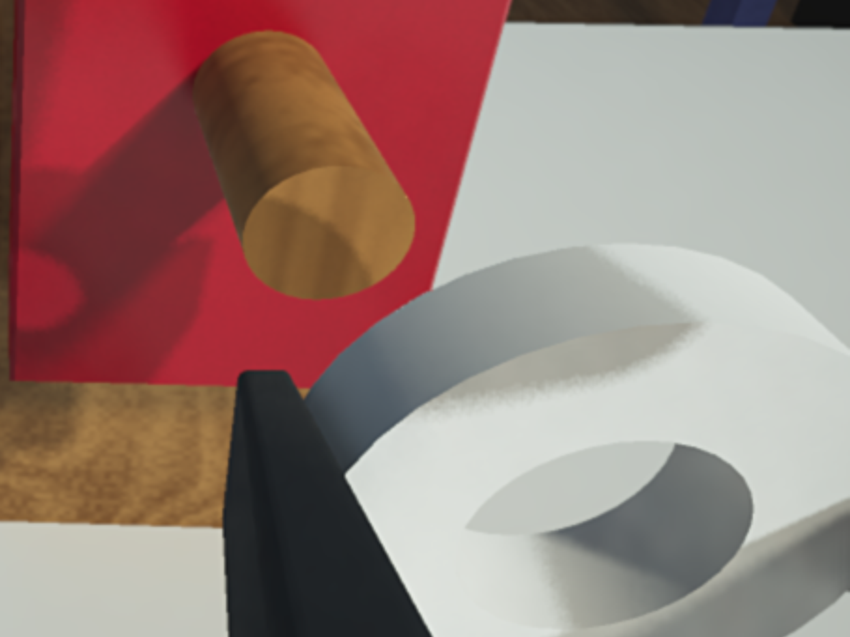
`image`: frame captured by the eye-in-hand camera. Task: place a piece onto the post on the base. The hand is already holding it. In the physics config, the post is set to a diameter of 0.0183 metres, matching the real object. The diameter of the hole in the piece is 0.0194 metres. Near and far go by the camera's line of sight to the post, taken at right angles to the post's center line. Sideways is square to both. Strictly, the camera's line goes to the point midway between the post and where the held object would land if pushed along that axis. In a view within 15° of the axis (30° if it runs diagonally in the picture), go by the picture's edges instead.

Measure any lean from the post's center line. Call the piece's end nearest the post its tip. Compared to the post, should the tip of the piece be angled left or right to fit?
Right.

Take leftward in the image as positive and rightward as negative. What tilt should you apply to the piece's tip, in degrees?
-2.0°

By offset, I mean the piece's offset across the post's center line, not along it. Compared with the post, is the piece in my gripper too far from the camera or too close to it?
It's too close to the camera.

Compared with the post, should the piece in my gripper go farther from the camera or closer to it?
It should go farther from the camera.

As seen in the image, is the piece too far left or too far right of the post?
Too far right
